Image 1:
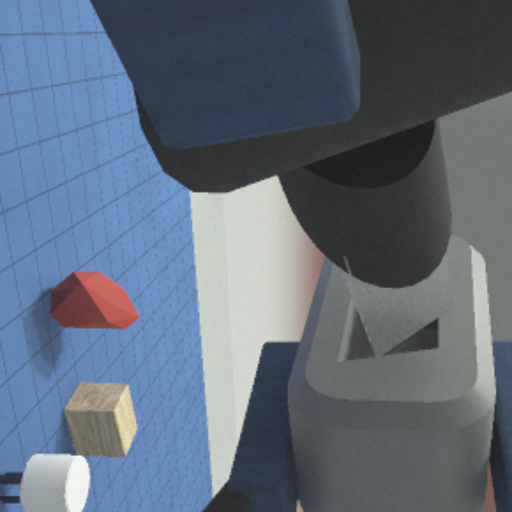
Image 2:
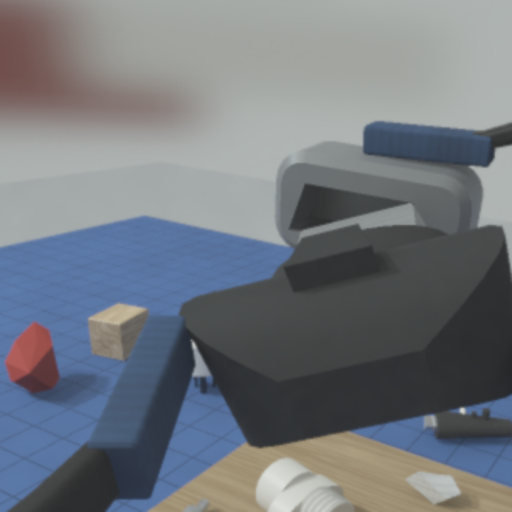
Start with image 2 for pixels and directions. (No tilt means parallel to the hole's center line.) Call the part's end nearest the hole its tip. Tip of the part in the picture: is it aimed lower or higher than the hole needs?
higher

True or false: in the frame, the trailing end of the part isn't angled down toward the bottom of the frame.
False

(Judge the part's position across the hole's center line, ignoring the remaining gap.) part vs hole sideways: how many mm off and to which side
4.1 mm, right

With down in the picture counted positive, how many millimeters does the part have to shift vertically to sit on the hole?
-2.3 mm

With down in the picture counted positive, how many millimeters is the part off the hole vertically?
2.3 mm

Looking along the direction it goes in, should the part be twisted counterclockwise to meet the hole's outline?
No.

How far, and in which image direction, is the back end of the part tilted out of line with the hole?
17° to the right
